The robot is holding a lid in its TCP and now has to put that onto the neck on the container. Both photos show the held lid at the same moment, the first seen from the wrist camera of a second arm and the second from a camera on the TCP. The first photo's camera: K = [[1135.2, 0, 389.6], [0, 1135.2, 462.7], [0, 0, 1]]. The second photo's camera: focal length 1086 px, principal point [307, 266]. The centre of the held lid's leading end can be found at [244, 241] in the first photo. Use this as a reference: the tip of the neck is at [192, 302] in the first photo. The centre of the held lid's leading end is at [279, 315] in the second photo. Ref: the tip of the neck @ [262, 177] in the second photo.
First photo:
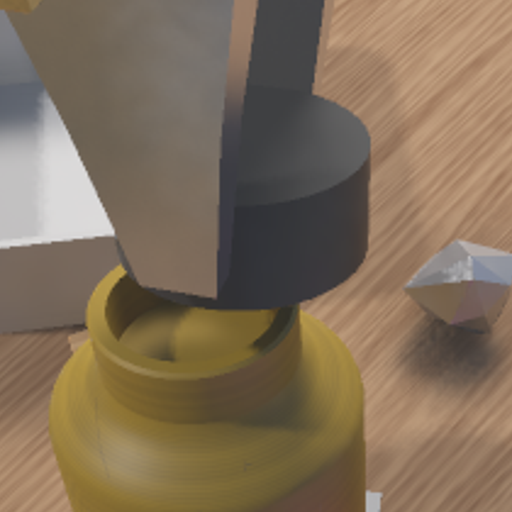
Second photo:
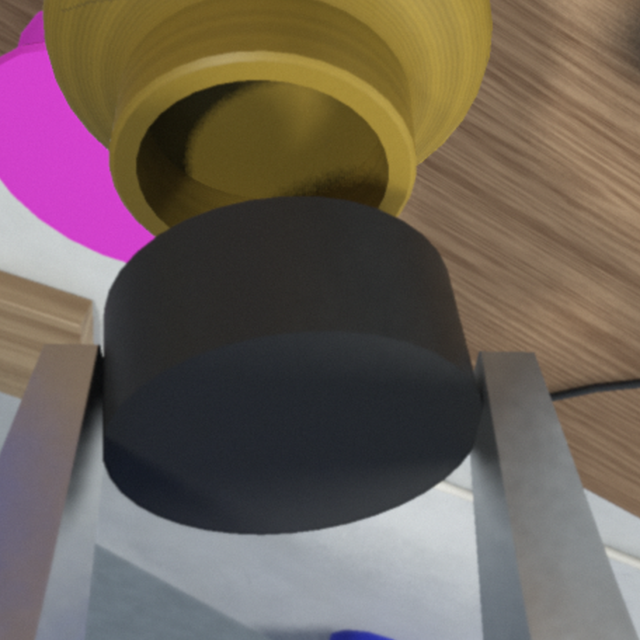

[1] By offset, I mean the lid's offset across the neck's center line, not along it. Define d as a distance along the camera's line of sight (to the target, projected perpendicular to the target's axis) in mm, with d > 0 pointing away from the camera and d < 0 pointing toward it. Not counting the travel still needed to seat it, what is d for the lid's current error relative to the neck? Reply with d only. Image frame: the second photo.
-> 11.6

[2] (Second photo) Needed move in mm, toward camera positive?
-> 11.6 mm

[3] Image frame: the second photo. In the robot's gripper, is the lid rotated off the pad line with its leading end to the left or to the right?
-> Left

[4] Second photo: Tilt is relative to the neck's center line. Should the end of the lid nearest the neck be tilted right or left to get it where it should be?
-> right

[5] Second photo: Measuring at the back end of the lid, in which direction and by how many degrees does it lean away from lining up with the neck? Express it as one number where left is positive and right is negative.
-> -7°
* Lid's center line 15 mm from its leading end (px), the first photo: [240, 171]
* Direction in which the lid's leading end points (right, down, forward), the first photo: [-0.03, 0.74, 0.67]
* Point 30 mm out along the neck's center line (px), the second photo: [255, 349]
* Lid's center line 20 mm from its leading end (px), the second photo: [294, 437]
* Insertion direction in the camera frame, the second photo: [0.00, -0.77, 0.64]
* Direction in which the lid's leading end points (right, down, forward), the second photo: [-0.11, -0.76, 0.64]
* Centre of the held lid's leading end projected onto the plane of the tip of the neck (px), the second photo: [281, 232]
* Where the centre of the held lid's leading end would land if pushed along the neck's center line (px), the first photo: [250, 303]

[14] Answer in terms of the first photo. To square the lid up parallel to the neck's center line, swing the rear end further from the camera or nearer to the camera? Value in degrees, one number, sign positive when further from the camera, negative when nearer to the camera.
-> -6

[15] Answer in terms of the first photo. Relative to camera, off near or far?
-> Near

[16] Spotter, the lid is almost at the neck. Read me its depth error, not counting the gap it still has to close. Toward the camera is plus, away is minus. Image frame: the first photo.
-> +2.2 mm
